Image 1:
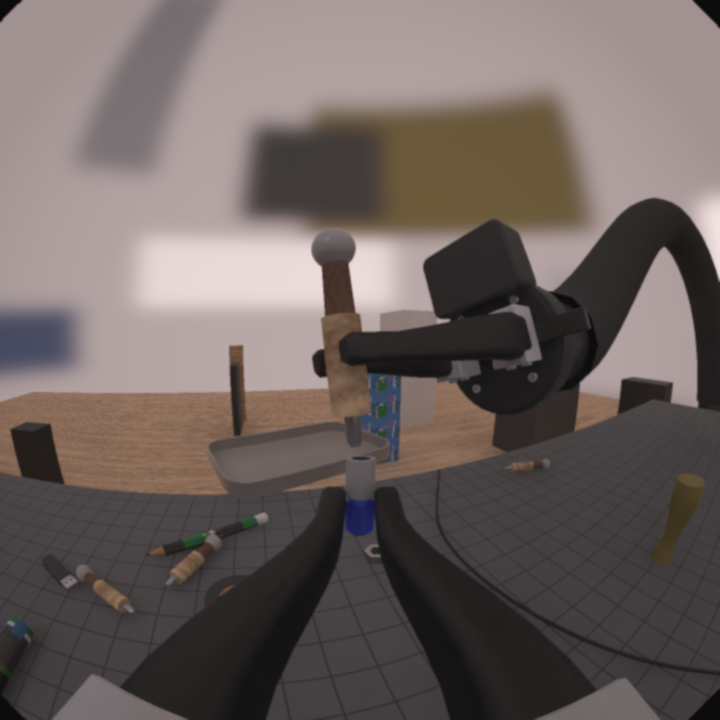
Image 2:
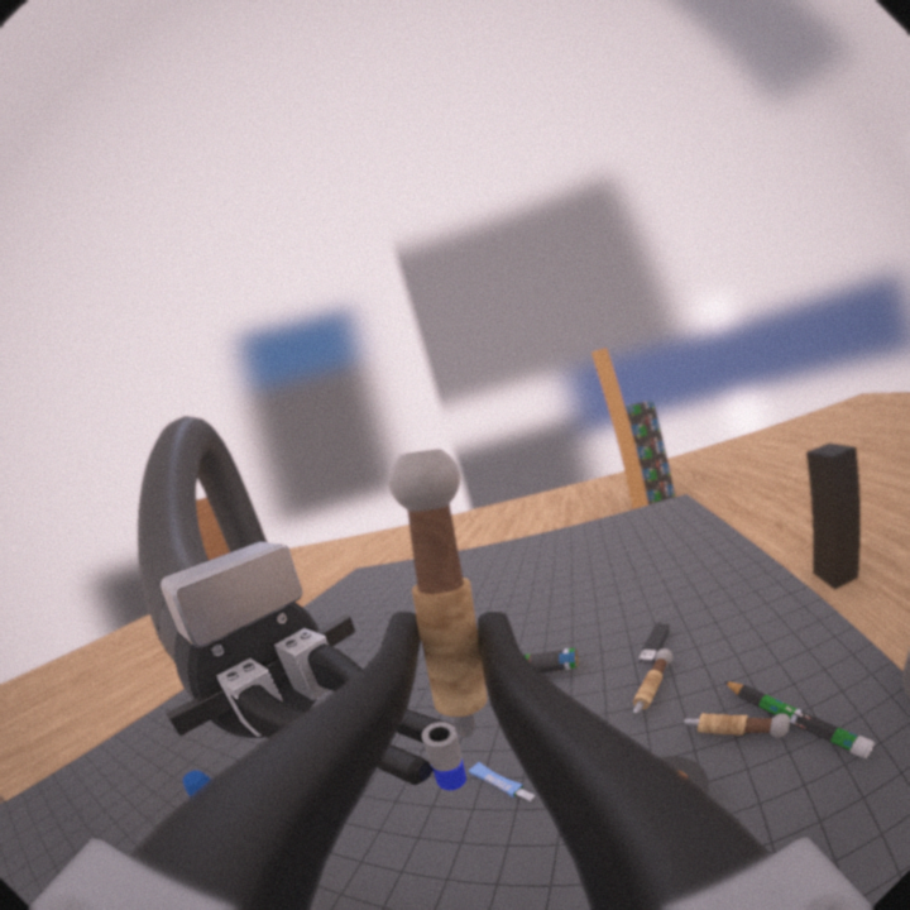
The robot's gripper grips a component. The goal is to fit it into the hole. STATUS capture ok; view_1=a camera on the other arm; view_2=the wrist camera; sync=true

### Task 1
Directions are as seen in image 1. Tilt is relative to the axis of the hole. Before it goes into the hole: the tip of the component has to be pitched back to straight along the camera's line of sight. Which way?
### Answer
Toward the lens
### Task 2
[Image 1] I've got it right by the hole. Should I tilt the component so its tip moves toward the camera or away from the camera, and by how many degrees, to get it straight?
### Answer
Tip toward the camera, 6°
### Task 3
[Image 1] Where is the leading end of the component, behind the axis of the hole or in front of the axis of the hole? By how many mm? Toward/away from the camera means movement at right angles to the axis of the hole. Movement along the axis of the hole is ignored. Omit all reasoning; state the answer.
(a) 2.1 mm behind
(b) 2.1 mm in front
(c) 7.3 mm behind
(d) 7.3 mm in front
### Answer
c
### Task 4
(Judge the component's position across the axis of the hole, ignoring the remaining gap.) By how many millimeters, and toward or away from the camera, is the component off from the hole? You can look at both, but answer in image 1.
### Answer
7.3 mm away from the camera.
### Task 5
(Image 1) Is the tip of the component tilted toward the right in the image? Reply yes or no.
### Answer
yes
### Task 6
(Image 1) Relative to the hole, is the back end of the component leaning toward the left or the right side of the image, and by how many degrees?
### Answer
Toward the left side, 7 degrees
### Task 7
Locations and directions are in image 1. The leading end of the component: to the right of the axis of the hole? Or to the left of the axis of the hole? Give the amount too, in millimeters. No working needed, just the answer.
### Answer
left, 1.7 mm
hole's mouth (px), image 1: (360, 458)
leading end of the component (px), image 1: (355, 446)
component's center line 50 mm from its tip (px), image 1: (337, 287)
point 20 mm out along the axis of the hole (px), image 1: (362, 389)
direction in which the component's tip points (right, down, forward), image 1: [0.11, 0.99, -0.01]
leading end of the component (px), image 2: (466, 733)
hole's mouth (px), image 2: (439, 734)
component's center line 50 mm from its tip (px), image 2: (433, 542)
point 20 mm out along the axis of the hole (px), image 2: (425, 680)
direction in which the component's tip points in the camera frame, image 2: [0.14, 0.99, -0.02]
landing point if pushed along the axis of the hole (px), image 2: (467, 739)
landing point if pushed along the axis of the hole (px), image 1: (355, 453)
